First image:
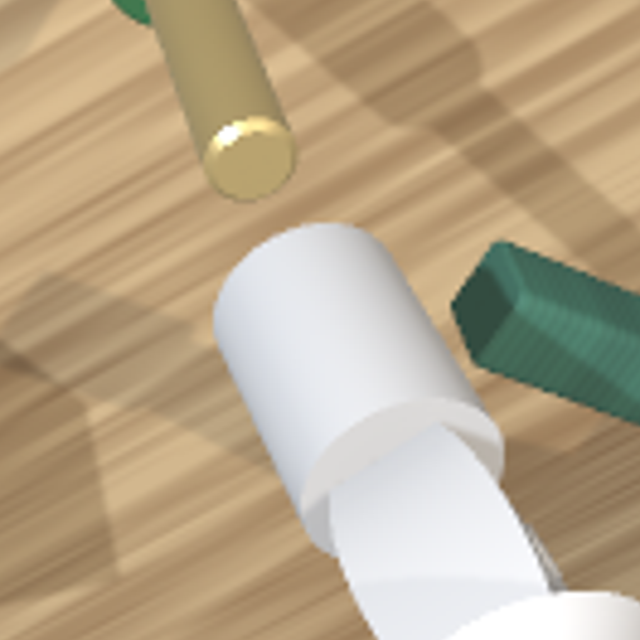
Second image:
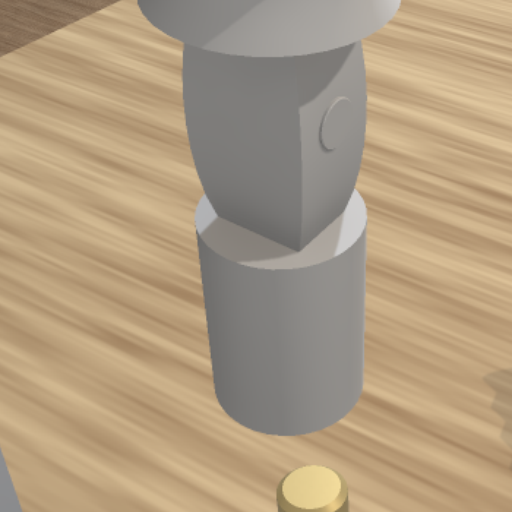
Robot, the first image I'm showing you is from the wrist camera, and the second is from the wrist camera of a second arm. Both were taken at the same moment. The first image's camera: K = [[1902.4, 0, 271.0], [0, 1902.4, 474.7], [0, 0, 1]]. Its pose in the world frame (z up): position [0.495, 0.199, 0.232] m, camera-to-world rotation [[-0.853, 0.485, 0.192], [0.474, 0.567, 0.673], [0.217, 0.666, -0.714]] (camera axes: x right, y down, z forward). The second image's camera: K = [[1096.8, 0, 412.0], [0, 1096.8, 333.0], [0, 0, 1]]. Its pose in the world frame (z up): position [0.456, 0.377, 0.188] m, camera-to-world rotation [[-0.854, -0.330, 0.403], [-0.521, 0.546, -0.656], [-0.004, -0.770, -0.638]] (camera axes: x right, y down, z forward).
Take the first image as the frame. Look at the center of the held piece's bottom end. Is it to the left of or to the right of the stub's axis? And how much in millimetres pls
0.0 mm
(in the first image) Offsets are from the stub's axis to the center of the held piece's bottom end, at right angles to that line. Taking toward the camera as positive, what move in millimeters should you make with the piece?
1.8 mm
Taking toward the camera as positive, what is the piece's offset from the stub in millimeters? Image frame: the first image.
-1.8 mm
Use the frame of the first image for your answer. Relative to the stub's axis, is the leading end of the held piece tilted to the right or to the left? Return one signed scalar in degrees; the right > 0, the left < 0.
-5
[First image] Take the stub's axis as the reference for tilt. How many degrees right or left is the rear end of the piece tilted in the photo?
5° right.
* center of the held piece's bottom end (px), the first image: [305, 303]
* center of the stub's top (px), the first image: [253, 165]
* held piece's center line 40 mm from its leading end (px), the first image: [479, 623]
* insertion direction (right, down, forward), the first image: [-0.22, -0.67, 0.71]
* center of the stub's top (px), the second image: [311, 486]
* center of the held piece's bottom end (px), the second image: [289, 381]
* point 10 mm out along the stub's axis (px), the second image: [306, 430]
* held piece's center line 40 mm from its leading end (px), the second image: [274, 75]
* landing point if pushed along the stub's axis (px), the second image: [300, 494]
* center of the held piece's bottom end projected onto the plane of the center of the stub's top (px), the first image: [258, 180]
